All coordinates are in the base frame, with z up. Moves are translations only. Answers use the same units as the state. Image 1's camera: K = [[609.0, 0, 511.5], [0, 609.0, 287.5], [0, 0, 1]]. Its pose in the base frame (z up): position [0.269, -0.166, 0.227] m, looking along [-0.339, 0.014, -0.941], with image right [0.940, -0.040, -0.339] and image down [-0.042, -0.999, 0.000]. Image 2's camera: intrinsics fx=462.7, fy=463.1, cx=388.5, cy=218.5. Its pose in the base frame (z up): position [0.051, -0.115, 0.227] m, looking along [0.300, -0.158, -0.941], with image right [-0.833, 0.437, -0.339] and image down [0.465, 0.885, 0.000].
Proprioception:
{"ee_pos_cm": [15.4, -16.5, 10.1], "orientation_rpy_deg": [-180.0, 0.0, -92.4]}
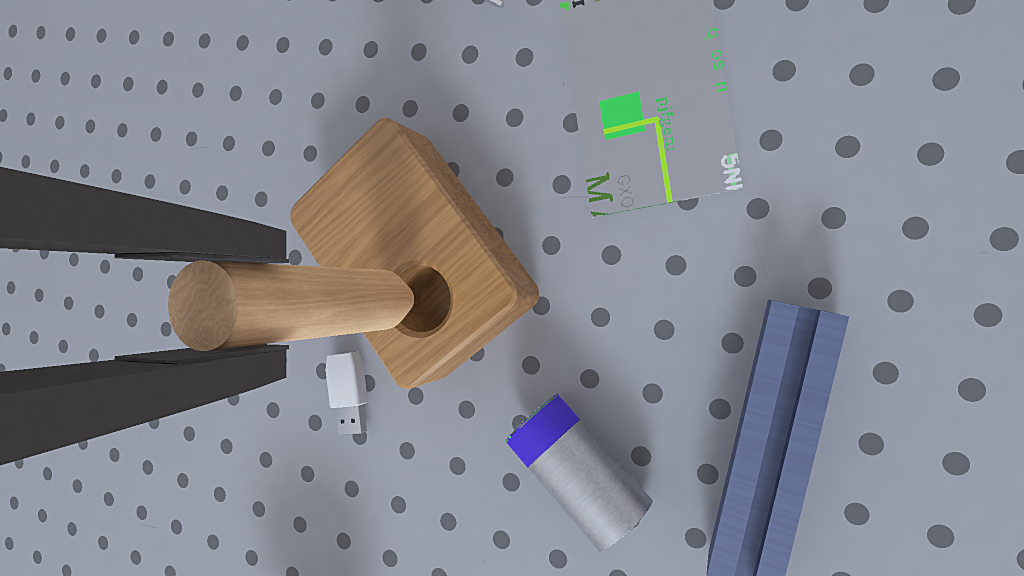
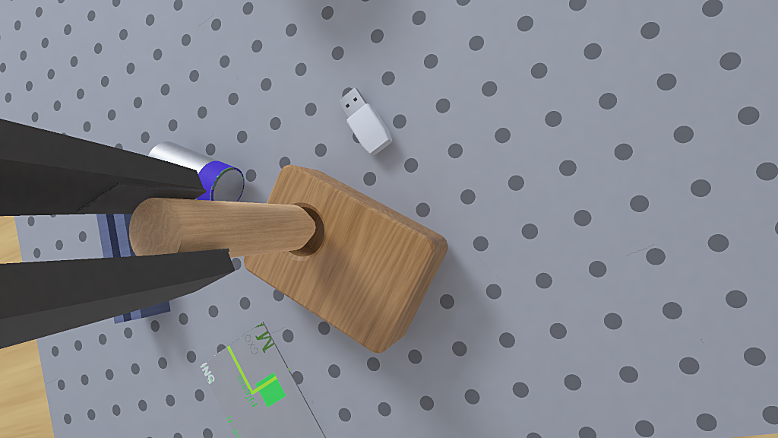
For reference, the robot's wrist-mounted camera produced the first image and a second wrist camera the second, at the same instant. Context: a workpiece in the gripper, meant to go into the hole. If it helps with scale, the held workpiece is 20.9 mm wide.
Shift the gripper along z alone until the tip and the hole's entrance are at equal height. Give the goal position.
[15.4, -16.5, 9.8]
